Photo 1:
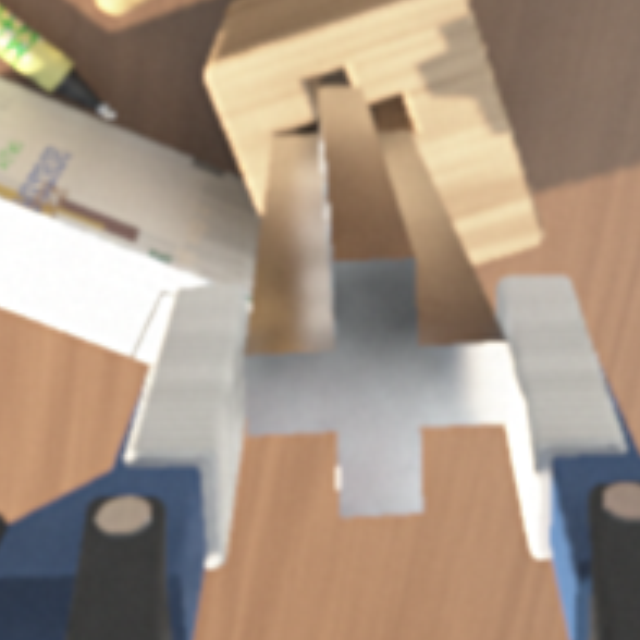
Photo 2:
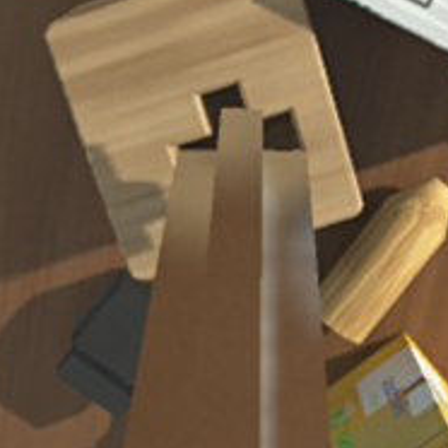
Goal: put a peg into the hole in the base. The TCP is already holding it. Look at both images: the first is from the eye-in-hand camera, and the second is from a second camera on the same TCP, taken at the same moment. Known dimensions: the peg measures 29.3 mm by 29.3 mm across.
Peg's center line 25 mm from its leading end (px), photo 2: x=239, y=218
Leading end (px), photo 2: x=242, y=169
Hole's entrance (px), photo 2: x=236, y=148
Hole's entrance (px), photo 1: x=346, y=133
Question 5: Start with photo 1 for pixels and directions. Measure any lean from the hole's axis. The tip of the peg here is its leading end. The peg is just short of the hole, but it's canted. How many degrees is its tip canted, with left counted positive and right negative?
+2°
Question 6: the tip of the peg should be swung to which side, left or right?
right
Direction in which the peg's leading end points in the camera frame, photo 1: [-0.06, -0.11, 0.99]
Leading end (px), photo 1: x=342, y=154
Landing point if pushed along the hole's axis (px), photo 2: x=240, y=155
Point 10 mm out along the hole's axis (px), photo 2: x=237, y=157
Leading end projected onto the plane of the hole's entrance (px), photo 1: x=342, y=127
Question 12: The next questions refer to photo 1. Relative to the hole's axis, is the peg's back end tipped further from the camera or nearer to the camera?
Nearer
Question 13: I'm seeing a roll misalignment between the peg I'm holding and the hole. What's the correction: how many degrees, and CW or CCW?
17° CCW
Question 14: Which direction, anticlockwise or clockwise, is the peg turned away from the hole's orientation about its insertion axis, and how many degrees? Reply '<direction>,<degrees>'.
clockwise,17
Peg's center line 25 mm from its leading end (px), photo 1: x=346, y=181
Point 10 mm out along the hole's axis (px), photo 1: x=346, y=151
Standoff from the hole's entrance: 15.6 mm
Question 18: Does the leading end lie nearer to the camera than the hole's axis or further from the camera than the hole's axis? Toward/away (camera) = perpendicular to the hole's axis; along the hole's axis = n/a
Nearer
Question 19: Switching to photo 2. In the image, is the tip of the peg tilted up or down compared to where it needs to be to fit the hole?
up
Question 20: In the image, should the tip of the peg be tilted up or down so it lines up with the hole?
down
